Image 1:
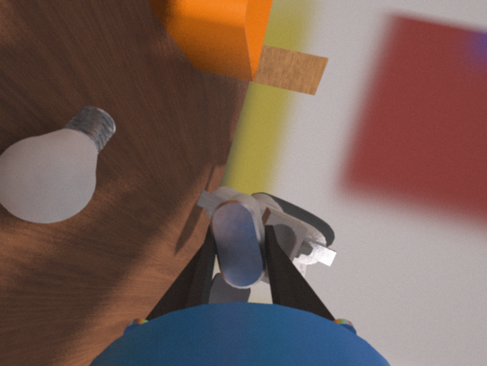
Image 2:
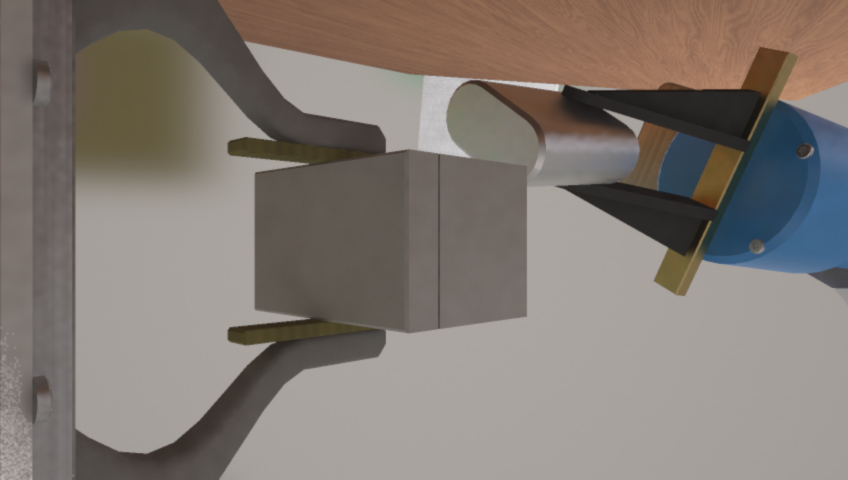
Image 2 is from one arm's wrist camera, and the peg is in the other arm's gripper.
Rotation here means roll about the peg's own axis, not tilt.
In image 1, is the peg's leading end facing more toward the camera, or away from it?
away
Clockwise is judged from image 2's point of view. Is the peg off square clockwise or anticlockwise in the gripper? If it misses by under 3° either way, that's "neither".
clockwise
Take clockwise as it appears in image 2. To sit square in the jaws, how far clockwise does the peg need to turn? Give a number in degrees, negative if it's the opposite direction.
-13
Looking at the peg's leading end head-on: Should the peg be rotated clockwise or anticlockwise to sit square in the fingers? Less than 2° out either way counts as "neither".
anticlockwise
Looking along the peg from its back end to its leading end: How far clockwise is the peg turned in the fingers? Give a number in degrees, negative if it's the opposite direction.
-13
